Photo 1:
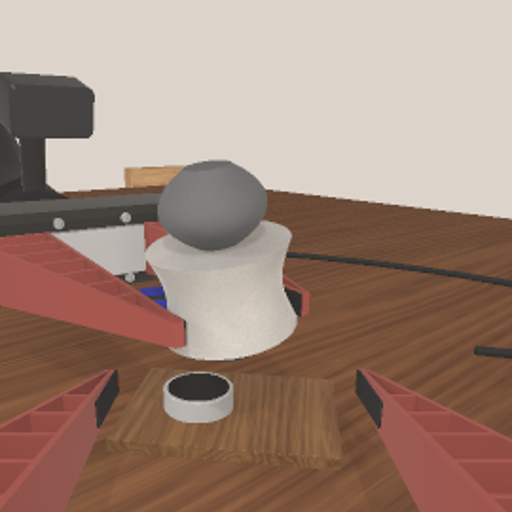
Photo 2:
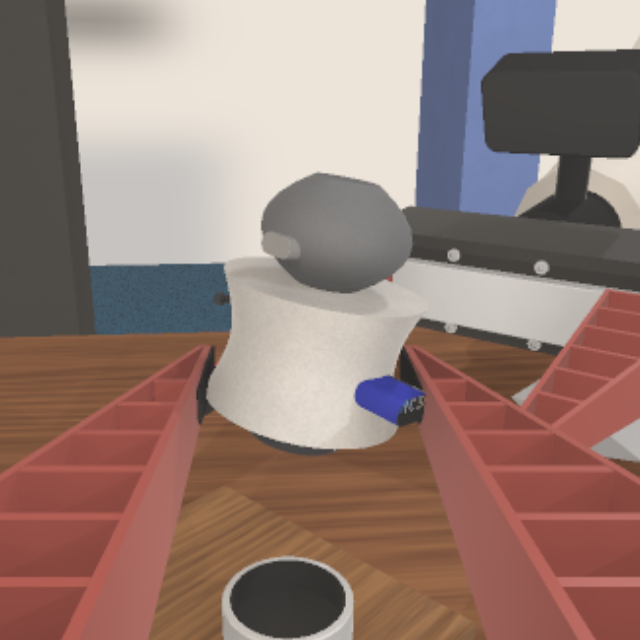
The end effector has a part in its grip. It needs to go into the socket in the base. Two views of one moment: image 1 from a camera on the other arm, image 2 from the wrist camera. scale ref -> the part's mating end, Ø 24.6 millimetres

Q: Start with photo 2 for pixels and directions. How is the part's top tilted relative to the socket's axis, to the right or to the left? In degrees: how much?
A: Right, 11°
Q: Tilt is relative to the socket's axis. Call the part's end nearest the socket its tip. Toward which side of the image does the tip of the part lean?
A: Left
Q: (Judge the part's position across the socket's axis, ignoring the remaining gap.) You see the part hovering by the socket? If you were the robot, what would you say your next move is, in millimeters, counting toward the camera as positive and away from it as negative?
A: +25 mm
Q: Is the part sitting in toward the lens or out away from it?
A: out
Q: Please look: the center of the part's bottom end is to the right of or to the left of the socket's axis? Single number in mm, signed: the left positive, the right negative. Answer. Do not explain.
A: -2
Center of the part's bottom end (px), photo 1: (232, 344)
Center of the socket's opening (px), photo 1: (198, 386)
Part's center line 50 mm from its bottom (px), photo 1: (211, 200)
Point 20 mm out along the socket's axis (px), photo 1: (198, 341)
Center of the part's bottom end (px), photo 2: (295, 431)
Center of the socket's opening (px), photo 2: (287, 596)
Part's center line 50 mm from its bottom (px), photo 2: (337, 226)
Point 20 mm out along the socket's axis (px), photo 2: (287, 516)
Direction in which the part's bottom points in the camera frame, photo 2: [-0.18, 0.94, 0.29]
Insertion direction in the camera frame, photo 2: [0.00, 0.95, 0.31]
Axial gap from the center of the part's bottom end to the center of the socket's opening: 27 mm
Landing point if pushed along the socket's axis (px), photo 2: (295, 530)
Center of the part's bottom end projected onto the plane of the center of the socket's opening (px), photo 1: (231, 412)
